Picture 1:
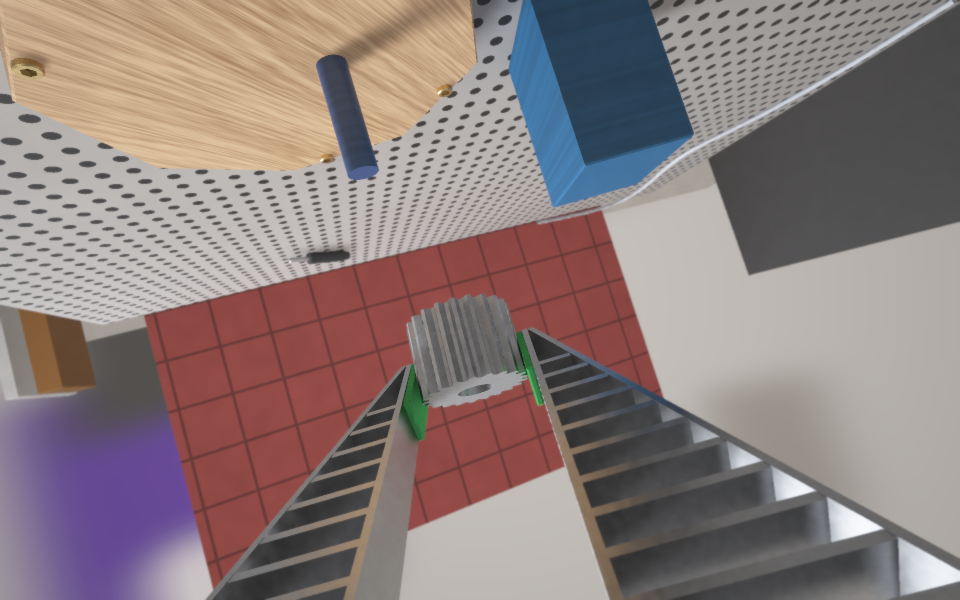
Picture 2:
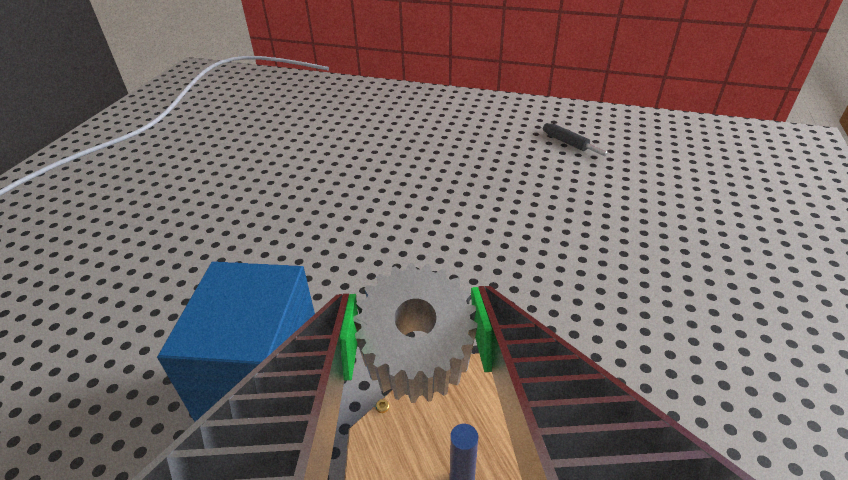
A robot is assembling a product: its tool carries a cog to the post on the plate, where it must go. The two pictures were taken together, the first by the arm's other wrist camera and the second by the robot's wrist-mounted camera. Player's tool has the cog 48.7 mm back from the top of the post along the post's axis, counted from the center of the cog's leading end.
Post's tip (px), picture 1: (363, 173)
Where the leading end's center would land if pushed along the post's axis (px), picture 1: (408, 157)
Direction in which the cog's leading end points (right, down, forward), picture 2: [0.01, 0.51, 0.86]
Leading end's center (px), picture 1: (457, 317)
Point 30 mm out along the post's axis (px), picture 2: (467, 384)

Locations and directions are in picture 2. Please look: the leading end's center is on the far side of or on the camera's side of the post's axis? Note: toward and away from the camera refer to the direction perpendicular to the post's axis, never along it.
Camera's side

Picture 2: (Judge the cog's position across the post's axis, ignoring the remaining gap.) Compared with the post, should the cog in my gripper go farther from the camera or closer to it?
It should go farther from the camera.

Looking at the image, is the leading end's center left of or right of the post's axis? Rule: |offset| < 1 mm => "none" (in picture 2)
Left

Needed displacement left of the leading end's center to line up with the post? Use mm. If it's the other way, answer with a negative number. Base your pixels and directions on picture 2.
-14.1

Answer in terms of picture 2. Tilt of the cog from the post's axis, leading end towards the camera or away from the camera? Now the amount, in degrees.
18° away

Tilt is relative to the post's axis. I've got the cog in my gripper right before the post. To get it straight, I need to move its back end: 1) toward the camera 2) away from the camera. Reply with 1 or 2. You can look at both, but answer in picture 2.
2
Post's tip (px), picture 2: (464, 436)
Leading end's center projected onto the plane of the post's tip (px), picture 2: (421, 439)
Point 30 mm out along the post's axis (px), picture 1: (391, 270)
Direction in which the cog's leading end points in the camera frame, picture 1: [-0.25, -0.89, 0.38]
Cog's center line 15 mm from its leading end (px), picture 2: (415, 327)
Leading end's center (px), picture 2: (417, 348)

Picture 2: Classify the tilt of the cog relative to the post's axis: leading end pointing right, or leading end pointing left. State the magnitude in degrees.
1° left
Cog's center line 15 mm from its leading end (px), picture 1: (470, 367)
